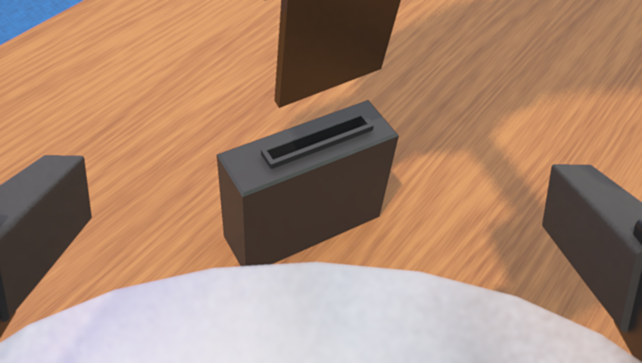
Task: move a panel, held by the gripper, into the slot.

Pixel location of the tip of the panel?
(329, 84)

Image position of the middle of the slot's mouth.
(318, 136)

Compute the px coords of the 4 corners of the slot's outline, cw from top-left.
(266, 150), (361, 115), (368, 123), (273, 159)

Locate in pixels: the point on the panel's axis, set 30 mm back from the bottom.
(341, 18)

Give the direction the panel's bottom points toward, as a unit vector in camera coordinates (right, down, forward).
[-0.10, 0.50, 0.86]

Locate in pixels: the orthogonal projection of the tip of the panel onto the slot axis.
(324, 74)

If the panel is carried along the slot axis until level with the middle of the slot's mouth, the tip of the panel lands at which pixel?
(322, 146)

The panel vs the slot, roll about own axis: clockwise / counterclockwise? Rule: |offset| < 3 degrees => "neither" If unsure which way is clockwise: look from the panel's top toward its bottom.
neither

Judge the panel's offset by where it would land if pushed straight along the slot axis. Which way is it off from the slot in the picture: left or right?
Right

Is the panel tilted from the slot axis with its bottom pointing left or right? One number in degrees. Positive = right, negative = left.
-2.8

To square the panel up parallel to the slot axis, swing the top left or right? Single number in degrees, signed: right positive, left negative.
-2.8

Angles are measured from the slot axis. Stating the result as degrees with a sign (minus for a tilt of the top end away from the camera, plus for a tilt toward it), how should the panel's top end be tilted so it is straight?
-8.6°

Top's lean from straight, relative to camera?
8.6° toward the camera.

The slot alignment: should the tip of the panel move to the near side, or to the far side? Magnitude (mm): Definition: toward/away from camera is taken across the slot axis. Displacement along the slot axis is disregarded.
far side, 4.7 mm

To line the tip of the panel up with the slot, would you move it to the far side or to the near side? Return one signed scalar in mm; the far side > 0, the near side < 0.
4.7
